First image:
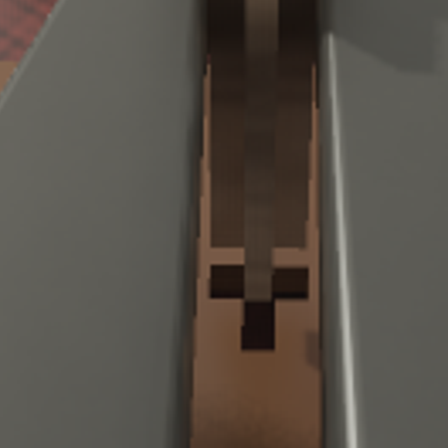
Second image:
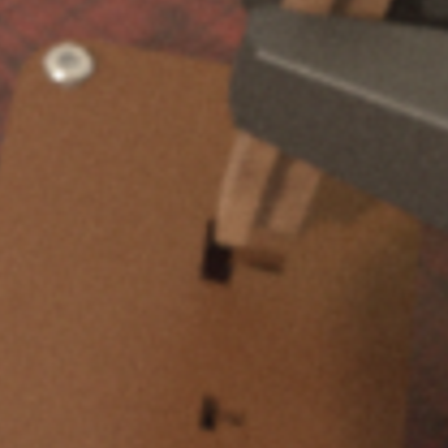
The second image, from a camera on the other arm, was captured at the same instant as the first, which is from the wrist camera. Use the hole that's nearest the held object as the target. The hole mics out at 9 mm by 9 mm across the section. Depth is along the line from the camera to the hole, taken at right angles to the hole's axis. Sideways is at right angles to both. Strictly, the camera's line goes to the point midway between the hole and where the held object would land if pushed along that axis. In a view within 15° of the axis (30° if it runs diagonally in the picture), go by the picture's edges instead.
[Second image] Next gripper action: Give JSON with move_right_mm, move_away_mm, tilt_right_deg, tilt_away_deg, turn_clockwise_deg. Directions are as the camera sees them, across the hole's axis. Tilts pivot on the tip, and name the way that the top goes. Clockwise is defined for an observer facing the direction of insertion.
{"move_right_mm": 0.0, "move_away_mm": 0.1, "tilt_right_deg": 0, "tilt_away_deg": 0, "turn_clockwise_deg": 0}
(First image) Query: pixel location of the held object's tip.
x=258, y=259
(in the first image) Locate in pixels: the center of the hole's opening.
x=258, y=307
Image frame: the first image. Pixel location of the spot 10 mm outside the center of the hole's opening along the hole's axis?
x=259, y=239
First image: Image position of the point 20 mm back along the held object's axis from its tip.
x=260, y=108
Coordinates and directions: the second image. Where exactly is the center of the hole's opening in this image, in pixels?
x=244, y=256
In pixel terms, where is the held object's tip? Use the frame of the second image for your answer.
x=257, y=218
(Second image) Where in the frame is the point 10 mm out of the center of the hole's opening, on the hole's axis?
x=264, y=202
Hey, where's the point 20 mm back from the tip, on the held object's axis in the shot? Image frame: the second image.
x=300, y=101
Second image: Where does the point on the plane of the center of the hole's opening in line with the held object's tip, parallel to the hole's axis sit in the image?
x=243, y=256
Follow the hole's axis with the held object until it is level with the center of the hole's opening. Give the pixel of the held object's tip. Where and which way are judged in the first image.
x=257, y=307
